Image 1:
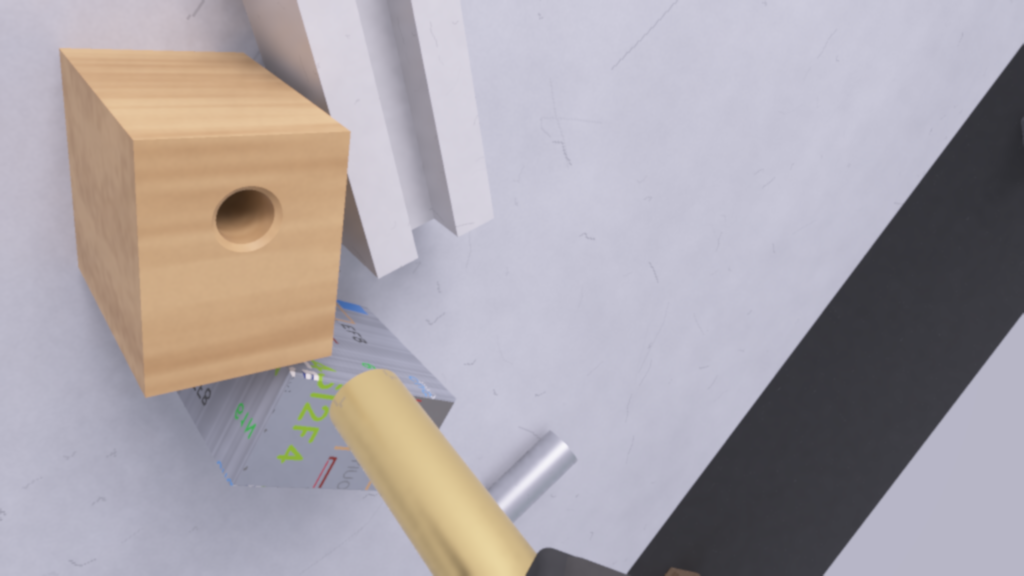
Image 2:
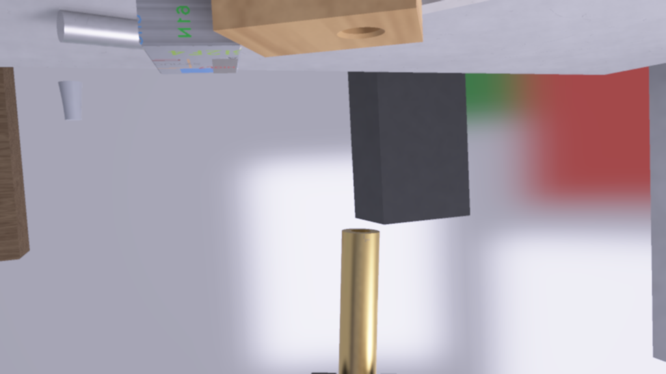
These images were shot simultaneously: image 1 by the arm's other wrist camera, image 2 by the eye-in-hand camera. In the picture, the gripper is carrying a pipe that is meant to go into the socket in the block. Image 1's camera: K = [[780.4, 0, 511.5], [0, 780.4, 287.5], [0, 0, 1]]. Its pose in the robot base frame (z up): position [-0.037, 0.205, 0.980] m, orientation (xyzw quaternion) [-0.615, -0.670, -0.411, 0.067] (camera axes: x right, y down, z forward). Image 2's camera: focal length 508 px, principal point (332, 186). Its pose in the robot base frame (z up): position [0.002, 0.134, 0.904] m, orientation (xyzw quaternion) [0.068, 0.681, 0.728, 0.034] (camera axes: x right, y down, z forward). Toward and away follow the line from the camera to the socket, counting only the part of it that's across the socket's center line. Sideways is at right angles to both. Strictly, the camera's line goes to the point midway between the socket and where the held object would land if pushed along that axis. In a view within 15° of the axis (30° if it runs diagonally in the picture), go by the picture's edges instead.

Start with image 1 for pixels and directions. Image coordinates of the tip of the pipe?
(366, 400)
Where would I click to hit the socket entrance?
(248, 219)
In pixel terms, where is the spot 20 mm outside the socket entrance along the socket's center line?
(305, 282)
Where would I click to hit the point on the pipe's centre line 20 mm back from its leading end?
(462, 533)
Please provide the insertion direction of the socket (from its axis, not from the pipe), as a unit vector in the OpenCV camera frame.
[-0.59, -0.47, 0.65]
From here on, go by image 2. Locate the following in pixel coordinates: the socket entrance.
(361, 33)
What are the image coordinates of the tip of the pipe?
(360, 230)
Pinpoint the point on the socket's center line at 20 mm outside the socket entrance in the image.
(365, 123)
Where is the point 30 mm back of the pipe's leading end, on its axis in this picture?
(357, 363)
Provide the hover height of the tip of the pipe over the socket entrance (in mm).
43.6 mm
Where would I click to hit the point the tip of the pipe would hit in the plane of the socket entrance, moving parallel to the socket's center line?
(351, 30)
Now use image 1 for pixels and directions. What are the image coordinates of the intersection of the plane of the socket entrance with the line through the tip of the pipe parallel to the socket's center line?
(224, 232)
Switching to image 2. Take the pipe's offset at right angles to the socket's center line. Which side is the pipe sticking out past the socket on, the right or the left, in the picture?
left
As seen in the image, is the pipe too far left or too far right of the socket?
Too far left
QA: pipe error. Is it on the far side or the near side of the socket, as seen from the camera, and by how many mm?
Near side, 3.1 mm
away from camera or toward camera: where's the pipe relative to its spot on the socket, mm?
toward camera, 3.1 mm
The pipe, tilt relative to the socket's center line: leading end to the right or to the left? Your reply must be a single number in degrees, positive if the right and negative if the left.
4
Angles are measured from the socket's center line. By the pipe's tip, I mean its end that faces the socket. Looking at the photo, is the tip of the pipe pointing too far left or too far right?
It's pointing too far right.
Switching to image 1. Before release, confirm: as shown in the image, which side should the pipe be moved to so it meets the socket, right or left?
Right
